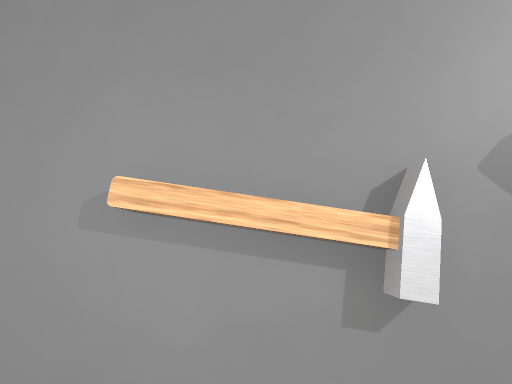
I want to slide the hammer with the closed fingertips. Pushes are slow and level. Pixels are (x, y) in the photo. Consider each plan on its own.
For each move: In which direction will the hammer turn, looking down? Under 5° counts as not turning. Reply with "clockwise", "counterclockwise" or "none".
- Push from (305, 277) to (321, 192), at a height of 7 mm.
clockwise
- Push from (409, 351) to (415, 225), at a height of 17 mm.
counterclockwise
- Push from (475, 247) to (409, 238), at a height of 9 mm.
none
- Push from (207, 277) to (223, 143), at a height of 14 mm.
clockwise
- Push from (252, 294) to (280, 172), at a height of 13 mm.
clockwise
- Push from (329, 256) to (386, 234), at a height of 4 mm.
clockwise
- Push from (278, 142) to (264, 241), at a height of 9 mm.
counterclockwise
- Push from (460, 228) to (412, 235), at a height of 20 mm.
none
